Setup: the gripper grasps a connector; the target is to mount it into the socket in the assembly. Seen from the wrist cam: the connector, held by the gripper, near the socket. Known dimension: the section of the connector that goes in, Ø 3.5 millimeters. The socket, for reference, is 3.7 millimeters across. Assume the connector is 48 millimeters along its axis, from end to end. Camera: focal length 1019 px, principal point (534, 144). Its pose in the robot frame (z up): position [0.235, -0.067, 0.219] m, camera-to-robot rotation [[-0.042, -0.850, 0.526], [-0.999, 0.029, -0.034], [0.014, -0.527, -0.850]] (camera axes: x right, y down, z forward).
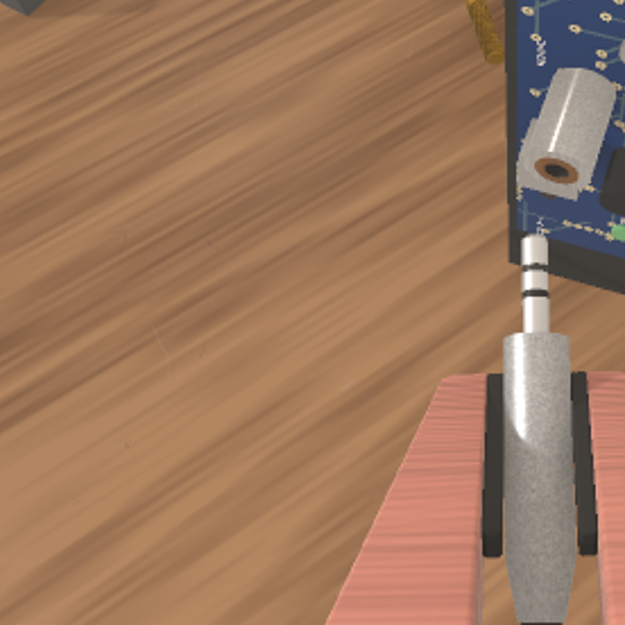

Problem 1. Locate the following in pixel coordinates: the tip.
(534, 237)

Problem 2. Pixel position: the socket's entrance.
(556, 170)

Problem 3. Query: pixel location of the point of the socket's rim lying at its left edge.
(544, 166)

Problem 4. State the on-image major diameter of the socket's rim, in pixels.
26 px

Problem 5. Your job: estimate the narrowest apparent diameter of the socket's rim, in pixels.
13 px

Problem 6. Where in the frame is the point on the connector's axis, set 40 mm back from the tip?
(540, 553)

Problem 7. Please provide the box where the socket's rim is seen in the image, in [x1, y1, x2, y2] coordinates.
[544, 163, 569, 178]

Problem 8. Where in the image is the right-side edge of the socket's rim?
(569, 175)

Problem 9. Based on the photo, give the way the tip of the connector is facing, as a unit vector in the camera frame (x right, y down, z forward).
[-0.02, -0.92, 0.39]

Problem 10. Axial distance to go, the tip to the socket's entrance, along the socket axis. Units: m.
0.0115 m

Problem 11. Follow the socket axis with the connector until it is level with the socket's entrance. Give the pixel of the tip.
(557, 167)

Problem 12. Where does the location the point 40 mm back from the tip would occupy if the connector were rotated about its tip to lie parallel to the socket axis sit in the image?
(435, 532)

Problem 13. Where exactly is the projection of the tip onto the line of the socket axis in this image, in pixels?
(533, 240)

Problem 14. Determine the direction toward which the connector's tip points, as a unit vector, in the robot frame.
[0.99, -0.02, 0.15]

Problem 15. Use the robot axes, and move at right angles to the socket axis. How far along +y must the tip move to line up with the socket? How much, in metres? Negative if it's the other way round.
0.0001

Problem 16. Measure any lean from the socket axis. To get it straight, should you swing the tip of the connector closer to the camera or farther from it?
farther

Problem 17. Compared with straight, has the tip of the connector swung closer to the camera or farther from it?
closer

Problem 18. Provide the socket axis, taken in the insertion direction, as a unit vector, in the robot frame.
[0.95, -0.33, 0.00]

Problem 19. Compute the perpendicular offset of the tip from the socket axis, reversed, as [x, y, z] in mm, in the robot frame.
[0.0, 0.1, -1.1]

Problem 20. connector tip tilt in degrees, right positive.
-19

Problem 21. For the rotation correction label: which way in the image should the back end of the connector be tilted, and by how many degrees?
Left, 19°
